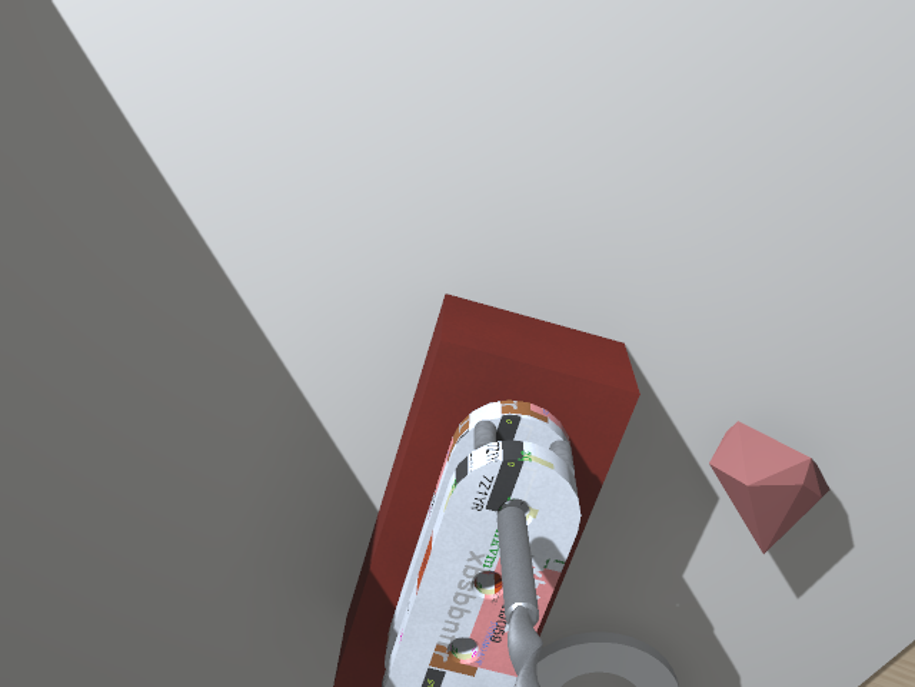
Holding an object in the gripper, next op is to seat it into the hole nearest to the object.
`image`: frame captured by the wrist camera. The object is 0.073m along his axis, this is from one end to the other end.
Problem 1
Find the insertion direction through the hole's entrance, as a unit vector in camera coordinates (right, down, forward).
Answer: [0.03, -0.41, 0.91]

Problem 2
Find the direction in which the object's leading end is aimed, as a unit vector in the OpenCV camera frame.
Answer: [-0.01, -0.37, 0.93]

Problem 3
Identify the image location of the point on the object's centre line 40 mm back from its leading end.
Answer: (525, 645)

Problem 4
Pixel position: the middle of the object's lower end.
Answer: (511, 517)

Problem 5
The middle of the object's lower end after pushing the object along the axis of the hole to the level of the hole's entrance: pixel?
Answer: (510, 500)

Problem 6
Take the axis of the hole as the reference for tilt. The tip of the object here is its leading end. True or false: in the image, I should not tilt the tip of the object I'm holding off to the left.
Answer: True

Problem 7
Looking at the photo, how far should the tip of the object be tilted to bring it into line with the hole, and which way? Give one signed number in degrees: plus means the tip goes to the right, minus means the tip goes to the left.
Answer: 2°

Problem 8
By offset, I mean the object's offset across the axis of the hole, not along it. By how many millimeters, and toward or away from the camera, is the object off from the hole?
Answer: 4 mm toward the camera.

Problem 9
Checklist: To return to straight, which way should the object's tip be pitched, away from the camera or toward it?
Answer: The tip should be pitched 3° toward the camera.

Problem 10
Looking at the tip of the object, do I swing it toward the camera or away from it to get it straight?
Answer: Toward

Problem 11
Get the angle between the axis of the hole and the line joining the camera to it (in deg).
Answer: 35°

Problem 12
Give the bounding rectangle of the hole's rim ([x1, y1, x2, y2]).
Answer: [500, 501, 530, 526]

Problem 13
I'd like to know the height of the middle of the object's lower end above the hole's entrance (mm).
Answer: 6 mm

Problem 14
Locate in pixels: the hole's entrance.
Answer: (515, 514)

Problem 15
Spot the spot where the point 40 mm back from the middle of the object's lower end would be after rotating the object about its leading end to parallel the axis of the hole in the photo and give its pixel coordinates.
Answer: (517, 654)
